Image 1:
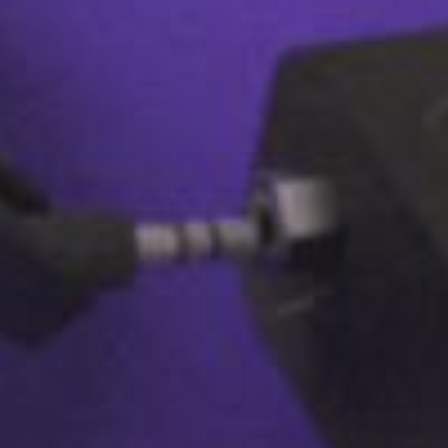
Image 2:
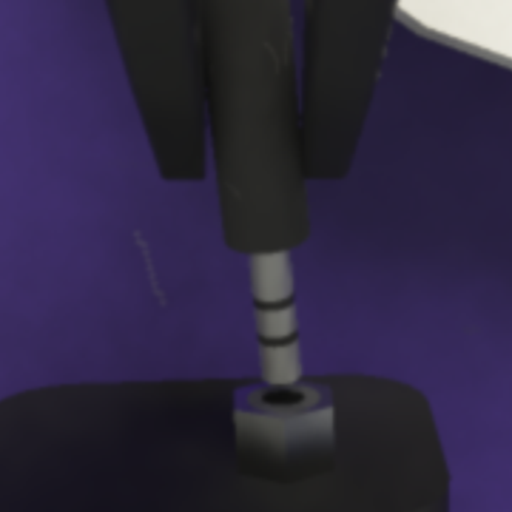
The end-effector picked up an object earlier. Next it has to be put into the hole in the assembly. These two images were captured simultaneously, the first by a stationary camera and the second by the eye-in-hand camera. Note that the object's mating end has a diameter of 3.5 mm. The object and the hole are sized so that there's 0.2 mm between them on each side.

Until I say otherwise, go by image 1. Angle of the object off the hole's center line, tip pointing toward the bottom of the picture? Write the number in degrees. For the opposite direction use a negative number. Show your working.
Tip at x=250, y=237
10 mm back along its center line: x=156, y=245
If it were straight, that would be at x=148, y=254
The difference has a component of 7.5 px toward the top of the picture
At about 11.32 px/mm, that's 7.5 / 11.32 = 0.7 mm
Its back end leans asin(0.7 / 10) = 4° that way, so its tip points toward the bottom of the picture
Final answer: 4
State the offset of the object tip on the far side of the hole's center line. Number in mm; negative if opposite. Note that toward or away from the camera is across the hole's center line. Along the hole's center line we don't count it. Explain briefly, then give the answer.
Image 1: tip at x=250, y=237, hole at x=266, y=225
Image 2: tip at x=282, y=379, hole at x=283, y=398
Let g be the gap along the axis, d the offset away from image 1's camera, and s the offset downward in image 1
s ≈ 0.8 mm
In image 1 it looks 1.5 mm out along the axis: 0.91 g + 0.41 d = 1.5
In image 2 it looks 0.0 mm across the axis (right is positive): 0.69 d - 0.72 s = 0.0
Solving: g = 1.3 mm, d = 0.8 mm
Final answer: 0.8
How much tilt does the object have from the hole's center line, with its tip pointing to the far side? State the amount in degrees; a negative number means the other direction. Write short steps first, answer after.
Tip at x=250, y=237
10 mm back along its center line: x=156, y=245
If it were straight, that would be at x=148, y=254
The difference has a component of 7.0 px to the near side
At about 4.34 px/mm, that's 7.0 / 4.34 = 1.6 mm
Its back end leans asin(1.6 / 10) = 9° that way, so its tip points to the far side
Final answer: 9
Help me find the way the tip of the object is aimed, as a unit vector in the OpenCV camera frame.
[0.87, -0.04, 0.48]
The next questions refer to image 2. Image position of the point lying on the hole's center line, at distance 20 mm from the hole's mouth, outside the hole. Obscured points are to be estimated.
x=276, y=174
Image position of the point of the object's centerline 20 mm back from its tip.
x=259, y=168
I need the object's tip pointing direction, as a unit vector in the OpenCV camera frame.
[0.10, 0.85, 0.52]
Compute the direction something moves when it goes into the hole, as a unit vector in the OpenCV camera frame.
[0.03, 0.93, 0.37]
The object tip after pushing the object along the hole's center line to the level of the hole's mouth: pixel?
x=282, y=393
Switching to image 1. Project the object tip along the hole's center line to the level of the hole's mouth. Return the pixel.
x=264, y=235
